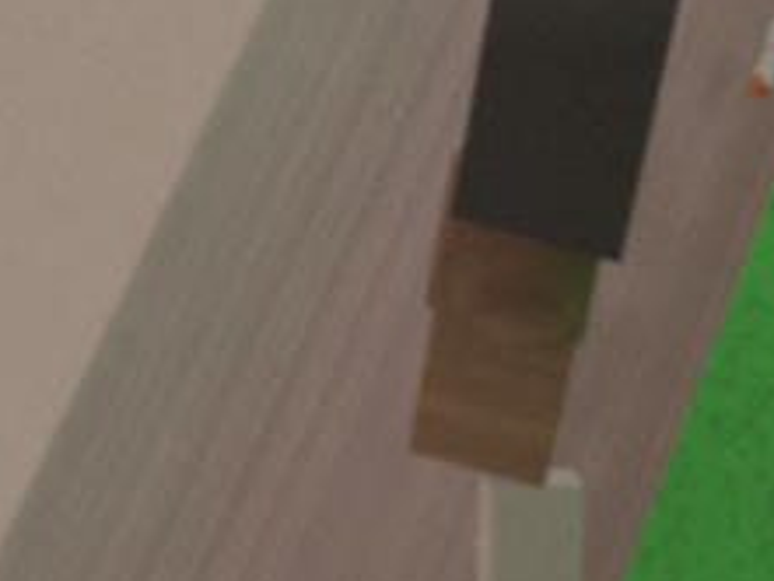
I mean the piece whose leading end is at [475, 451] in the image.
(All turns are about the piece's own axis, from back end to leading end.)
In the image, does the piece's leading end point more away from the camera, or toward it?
Away

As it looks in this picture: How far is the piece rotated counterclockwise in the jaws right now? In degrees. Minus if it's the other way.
7.8

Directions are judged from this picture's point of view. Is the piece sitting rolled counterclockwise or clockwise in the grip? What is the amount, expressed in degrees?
Counterclockwise, 7.8°

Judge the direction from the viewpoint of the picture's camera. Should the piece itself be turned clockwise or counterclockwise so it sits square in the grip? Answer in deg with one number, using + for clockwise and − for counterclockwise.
7.8

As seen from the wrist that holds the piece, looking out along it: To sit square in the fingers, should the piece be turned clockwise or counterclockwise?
Clockwise
